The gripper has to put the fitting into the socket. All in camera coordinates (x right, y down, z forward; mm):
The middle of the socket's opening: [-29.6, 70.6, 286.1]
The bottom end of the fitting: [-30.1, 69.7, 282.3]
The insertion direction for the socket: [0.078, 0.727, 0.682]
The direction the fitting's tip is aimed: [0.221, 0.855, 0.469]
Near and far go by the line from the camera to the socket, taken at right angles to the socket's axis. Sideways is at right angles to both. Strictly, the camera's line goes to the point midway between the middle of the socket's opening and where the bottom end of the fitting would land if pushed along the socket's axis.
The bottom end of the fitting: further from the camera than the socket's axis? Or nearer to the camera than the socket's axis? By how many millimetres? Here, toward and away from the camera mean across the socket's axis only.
2 mm nearer
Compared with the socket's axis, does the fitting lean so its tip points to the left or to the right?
right
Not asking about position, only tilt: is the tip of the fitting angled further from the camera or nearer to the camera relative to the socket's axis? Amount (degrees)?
16° nearer
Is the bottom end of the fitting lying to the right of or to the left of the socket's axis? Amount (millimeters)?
1 mm left
